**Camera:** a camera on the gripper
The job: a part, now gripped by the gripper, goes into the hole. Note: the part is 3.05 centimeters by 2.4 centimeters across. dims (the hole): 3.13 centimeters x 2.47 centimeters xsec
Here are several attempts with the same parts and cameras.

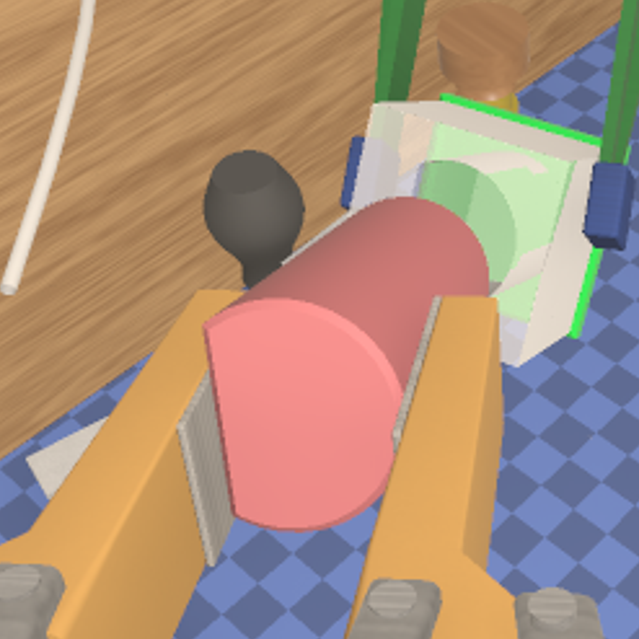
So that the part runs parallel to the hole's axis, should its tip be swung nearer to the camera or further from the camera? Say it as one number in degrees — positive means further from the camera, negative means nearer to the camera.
-11
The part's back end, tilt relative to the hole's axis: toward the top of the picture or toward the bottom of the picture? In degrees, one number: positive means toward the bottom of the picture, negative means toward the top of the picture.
8

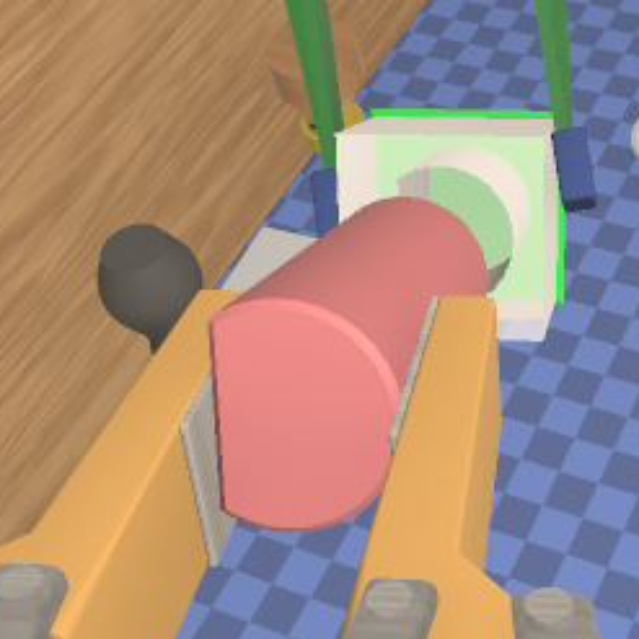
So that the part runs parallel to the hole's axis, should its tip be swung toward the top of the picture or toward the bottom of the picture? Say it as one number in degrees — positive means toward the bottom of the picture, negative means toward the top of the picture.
0
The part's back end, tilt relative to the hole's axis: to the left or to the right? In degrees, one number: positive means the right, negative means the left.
0
